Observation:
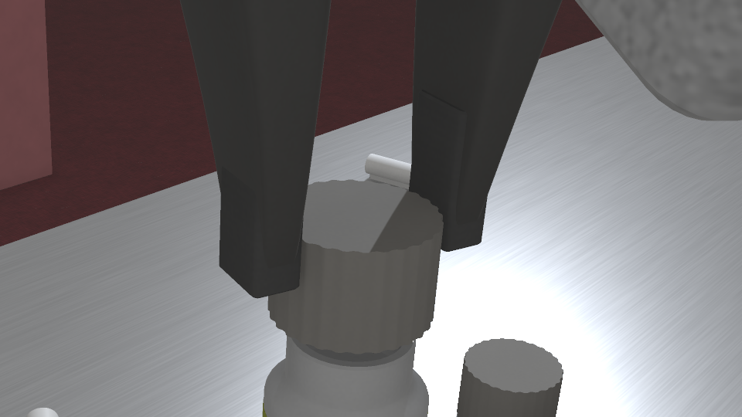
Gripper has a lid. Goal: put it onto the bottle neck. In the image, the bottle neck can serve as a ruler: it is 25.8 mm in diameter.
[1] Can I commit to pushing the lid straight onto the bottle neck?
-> Yes. It's lined up and straight, so slide it straight on.
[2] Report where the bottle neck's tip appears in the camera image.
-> (352, 332)
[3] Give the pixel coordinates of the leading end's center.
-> (350, 309)
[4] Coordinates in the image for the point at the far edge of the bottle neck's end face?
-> (354, 302)
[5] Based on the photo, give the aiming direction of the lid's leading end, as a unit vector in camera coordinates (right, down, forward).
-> [-0.07, 0.91, 0.42]
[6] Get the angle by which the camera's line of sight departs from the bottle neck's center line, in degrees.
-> 59 deg
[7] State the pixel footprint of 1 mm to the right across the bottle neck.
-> 5.0
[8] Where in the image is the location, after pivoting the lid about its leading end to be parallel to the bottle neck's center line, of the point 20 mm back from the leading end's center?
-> (358, 217)
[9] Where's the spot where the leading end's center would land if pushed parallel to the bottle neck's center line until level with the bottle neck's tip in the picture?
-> (348, 334)
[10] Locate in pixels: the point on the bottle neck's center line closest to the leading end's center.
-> (354, 308)
